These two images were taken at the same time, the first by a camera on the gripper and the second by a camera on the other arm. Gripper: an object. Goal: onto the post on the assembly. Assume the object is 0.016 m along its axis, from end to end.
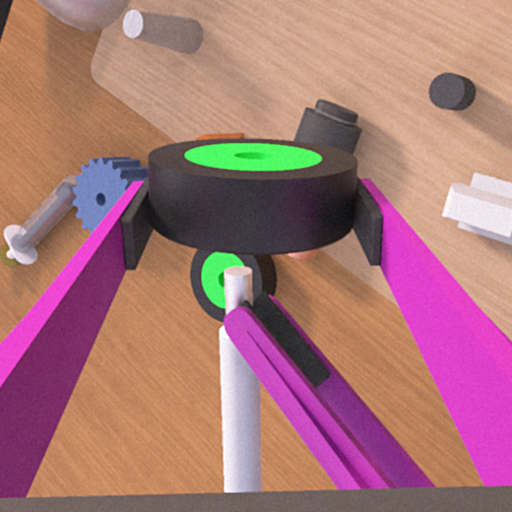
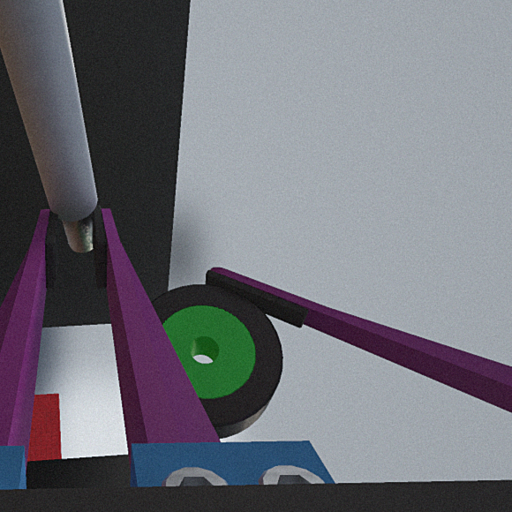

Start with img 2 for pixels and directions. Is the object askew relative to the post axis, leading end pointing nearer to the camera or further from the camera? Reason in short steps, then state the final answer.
Leading end at [204, 349]
10 mm back along its center line: [202, 361]
If it were straight, that would be at [202, 360]
The difference has a component of 1.2 px nearer to the camera
At about 2.98 px/mm, that's 1.2 / 2.98 = 0.4 mm
Its tail end leans asin(0.4 / 10) = 2° that way, so its leading end points further from the camera
So: Further
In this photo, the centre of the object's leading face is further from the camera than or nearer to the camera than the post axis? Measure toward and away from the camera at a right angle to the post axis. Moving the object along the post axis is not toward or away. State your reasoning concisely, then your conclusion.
Img 2: leading end at [204, 349], post at [82, 240]
Img 1: leading end at [251, 221], post at [238, 270]
Let g be the gap along the axis, d the offset away from img 2's camera, and s the offset to the right in img 2
s ≈ 34.5 mm
In img 2 it looks 42.0 mm out along the axis: 0.52 g - 0.84 d + 0.17 s = 42.0
In img 1 it looks 11.4 mm out along the axis: 0.93 g + 0.19 d - 0.3 s = 11.4
Solving: g = 28.6 mm, d = -25.3 mm
So: Nearer
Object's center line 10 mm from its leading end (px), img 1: [252, 180]
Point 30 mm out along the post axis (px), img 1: [236, 176]
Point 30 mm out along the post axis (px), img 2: [93, 284]
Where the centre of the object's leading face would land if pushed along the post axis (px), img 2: [211, 313]
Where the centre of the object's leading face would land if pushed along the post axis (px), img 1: [253, 332]
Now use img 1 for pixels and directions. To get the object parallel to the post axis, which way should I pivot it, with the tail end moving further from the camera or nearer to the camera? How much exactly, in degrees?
1° further
